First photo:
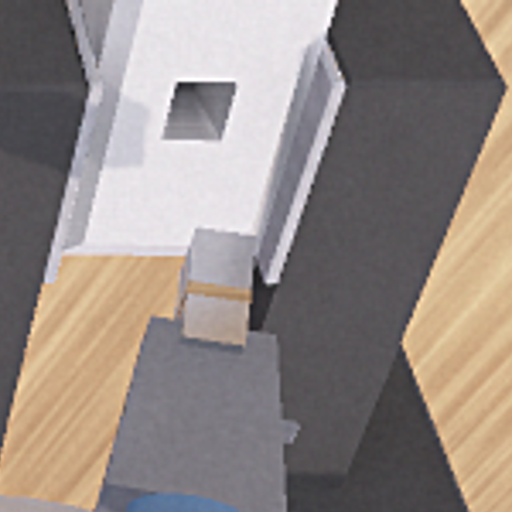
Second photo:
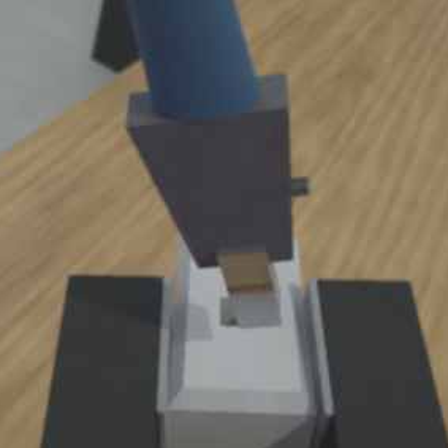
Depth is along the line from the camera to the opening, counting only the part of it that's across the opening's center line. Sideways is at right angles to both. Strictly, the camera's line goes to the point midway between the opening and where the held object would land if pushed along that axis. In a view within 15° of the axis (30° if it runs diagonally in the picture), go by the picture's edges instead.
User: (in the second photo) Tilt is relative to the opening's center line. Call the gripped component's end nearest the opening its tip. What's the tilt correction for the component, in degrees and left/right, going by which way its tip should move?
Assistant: 11° left
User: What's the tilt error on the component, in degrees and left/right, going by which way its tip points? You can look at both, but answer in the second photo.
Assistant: 11° right
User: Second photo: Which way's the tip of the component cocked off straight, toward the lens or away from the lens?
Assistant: Away
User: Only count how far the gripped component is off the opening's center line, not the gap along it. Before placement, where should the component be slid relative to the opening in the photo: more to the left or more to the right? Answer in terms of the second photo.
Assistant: It should be slid more to the left.
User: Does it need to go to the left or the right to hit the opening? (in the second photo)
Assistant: left
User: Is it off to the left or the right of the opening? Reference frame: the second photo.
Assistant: right
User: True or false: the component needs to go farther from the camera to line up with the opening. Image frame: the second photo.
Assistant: True
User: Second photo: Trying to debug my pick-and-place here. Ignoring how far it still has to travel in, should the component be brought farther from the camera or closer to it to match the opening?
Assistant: Farther
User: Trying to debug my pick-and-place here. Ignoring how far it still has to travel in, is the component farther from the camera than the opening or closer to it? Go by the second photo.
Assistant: Closer
